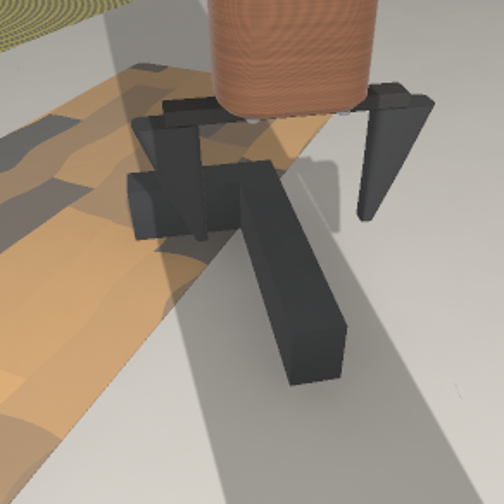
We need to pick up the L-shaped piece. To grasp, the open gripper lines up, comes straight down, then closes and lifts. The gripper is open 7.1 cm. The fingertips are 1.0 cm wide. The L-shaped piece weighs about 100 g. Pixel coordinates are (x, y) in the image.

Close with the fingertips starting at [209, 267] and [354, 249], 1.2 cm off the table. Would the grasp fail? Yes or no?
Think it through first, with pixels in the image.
Way in: clear.
The fingers overlap it by 1.7 cm from their tips.
Width at the pads: 2.0 cm
Once gripped, the pads press on it head-on.
Weight: about 100 g
Center of mass: [248, 237], 2.0 cm horizontally from the middle of where it's gripped
The pads can hold that.
Answer: No
